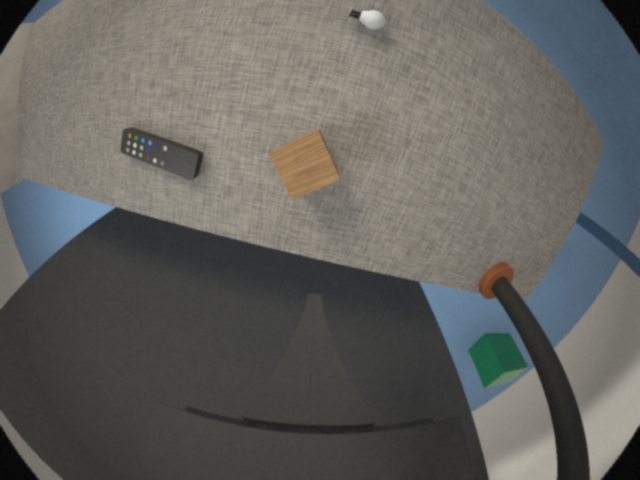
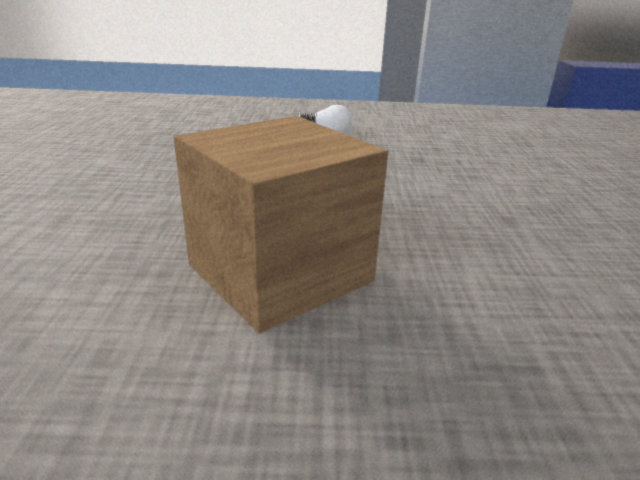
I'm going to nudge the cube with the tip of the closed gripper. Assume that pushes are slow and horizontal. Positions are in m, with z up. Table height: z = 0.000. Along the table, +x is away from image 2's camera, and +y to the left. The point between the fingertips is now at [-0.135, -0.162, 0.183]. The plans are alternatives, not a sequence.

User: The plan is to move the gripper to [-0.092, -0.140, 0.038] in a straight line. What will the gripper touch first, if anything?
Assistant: The cube

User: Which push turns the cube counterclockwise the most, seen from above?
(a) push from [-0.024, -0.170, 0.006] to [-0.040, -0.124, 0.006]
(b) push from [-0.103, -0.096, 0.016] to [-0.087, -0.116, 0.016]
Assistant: (a)

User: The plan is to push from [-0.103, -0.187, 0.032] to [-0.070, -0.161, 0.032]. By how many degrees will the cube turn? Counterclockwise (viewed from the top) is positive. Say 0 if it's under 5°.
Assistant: 20

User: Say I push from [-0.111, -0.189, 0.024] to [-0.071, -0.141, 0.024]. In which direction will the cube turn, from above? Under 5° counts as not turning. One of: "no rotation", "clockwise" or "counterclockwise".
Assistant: counterclockwise

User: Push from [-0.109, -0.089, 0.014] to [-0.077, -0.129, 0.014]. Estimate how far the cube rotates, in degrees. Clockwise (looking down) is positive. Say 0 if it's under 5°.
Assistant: 0

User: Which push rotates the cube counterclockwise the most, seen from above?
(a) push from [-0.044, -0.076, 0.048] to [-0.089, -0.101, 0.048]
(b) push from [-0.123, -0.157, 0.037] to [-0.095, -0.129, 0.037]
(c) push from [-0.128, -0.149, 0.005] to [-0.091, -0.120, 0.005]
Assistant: (a)

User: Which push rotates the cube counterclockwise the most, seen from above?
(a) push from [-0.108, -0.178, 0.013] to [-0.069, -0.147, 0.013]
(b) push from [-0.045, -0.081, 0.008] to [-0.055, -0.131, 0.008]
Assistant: (a)
